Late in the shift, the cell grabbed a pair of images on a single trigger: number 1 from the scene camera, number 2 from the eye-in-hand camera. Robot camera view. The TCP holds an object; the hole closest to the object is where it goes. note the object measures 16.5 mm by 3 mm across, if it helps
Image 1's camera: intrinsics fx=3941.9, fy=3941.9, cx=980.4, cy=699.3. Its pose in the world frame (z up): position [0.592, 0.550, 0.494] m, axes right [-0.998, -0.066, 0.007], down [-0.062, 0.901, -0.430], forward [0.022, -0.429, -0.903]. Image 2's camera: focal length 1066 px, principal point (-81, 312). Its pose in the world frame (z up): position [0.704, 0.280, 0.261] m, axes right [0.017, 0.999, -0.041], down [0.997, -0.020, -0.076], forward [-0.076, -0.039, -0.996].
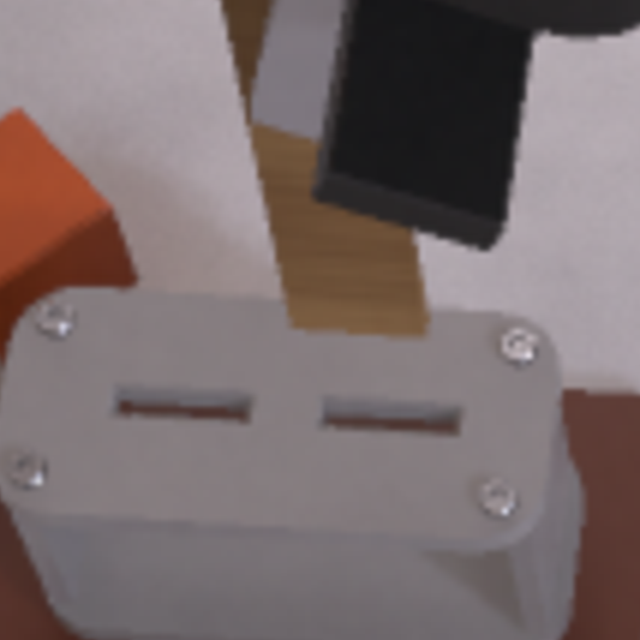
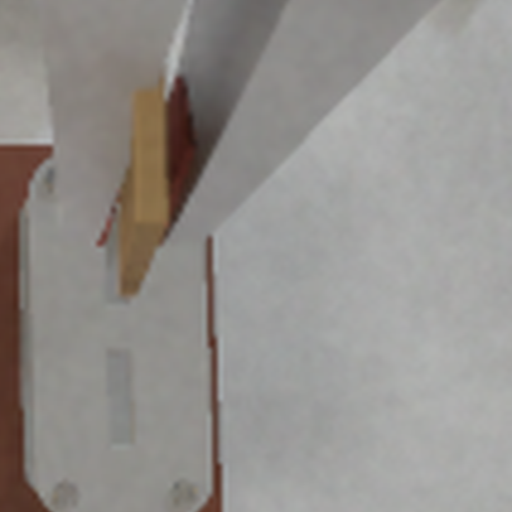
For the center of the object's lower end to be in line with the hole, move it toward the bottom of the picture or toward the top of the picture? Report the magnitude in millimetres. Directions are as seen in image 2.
Up, 1.0 mm
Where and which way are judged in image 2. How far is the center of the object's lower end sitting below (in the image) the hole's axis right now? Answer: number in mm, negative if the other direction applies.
1.0
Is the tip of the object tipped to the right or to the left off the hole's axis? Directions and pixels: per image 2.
Right
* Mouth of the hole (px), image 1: (389, 416)
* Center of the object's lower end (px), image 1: (360, 325)
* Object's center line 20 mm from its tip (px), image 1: (340, 220)
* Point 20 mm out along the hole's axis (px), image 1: (367, 334)
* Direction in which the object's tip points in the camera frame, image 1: [-0.01, 0.54, 0.84]
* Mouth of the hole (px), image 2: (116, 258)
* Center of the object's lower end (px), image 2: (127, 249)
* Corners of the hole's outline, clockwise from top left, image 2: (105, 213), (124, 212), (127, 303), (108, 303)
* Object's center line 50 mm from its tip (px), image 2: (137, 196)
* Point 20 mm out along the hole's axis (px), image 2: (133, 243)
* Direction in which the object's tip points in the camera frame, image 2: [0.16, 0.07, 0.98]
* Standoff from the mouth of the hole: 20.2 mm
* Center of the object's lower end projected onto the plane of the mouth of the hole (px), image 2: (110, 263)
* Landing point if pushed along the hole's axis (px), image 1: (382, 408)
